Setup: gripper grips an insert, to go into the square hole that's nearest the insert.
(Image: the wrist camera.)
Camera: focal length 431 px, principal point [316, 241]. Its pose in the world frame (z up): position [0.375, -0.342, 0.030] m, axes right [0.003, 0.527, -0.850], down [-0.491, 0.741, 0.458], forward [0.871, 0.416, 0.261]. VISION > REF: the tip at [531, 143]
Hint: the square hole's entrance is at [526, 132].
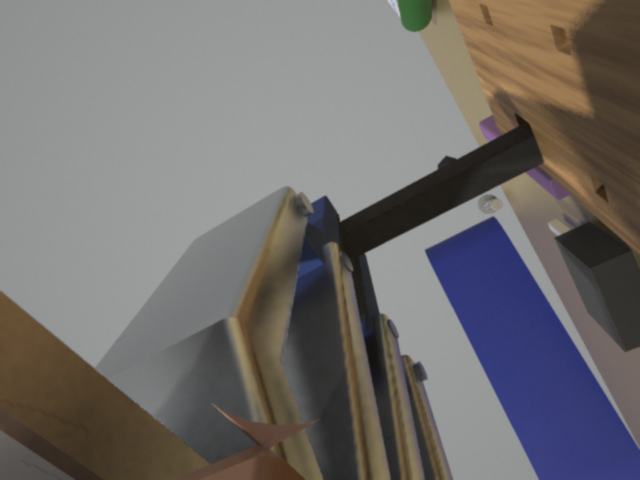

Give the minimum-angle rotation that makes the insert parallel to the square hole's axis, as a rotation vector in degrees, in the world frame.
[0, 0, 0]
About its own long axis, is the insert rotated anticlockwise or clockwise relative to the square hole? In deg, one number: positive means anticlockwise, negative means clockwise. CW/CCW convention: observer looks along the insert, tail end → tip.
5
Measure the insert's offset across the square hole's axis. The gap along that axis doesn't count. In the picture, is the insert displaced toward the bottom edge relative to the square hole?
Yes
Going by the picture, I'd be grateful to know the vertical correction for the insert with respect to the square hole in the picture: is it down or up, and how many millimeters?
Up, 3.0 mm
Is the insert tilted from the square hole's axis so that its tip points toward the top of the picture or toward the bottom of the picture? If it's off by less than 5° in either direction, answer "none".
none
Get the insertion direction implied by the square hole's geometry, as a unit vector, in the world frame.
[0.00, 0.00, -1.00]
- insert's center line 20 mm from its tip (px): [453, 184]
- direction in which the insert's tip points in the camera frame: [0.85, -0.45, -0.26]
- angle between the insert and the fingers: 90°
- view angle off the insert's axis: 76°
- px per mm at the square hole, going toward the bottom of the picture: 4.2
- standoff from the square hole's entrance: 0.0002 m
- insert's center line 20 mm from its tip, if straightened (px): [453, 185]
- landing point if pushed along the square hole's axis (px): [532, 143]
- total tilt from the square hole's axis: 0°
